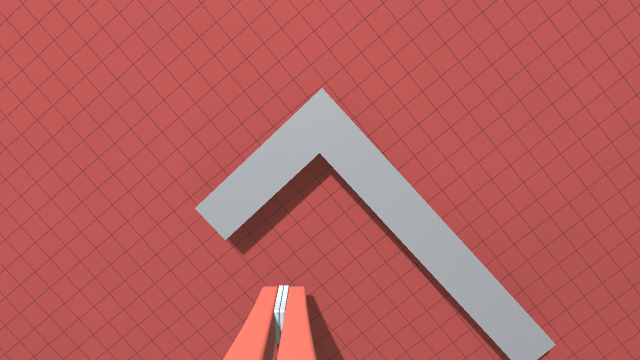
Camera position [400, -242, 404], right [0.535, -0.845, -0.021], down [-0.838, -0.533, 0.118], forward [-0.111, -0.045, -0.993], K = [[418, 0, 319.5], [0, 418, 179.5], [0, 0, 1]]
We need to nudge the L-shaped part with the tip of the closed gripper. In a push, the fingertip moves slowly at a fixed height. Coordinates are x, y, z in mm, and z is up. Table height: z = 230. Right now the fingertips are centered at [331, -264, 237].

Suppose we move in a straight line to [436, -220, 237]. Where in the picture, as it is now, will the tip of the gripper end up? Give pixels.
[329, 20]

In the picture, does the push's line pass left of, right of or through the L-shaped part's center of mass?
Left of it

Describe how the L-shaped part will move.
It slides, and turns clockwise by about 40° (seen from above).
